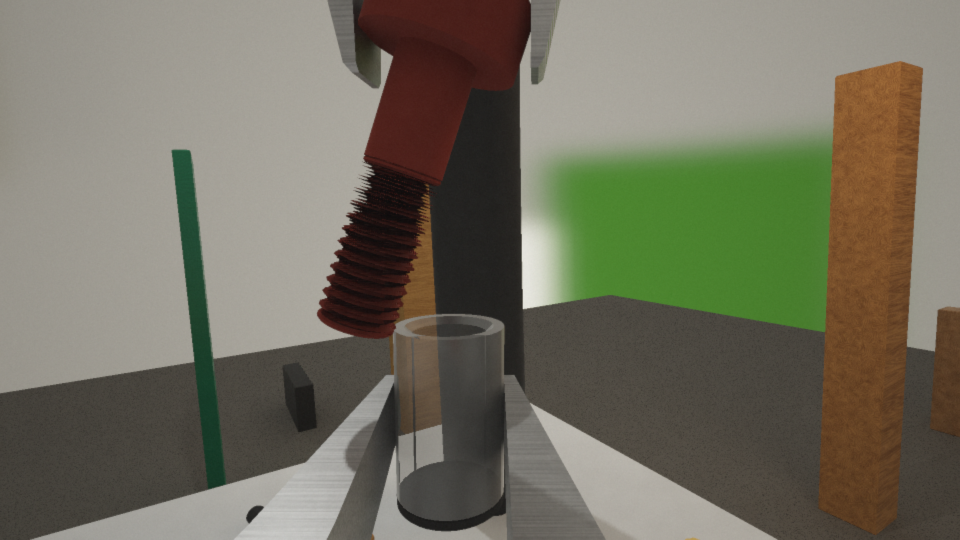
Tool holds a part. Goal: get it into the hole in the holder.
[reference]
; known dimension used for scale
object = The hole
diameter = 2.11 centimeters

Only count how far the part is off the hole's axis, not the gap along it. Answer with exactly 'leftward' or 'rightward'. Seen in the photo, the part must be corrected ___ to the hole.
rightward
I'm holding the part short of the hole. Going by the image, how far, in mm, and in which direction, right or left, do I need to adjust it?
24 mm, right
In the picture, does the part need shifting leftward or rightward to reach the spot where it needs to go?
It needs shifting rightward.
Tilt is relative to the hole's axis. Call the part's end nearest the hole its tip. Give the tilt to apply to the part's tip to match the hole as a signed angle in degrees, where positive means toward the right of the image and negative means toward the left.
+18.1°
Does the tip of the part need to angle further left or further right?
Further right
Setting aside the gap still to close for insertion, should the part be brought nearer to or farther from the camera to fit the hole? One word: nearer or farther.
farther
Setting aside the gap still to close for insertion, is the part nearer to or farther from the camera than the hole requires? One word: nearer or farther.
nearer
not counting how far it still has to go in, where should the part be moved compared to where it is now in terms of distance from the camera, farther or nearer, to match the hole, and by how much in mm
farther, 11 mm
